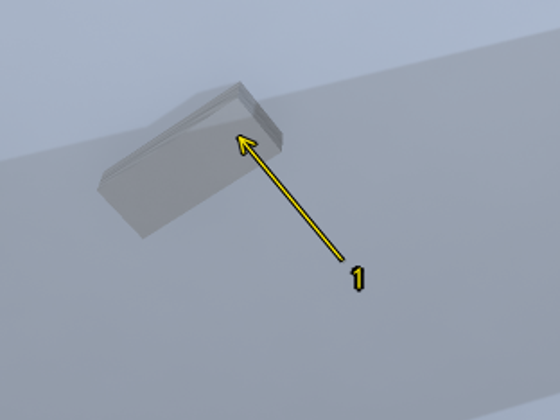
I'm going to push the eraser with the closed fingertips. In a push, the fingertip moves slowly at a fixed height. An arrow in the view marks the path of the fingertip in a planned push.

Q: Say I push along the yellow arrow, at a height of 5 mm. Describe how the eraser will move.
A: It slides, and turns counterclockwise by about 25° (seen from above).
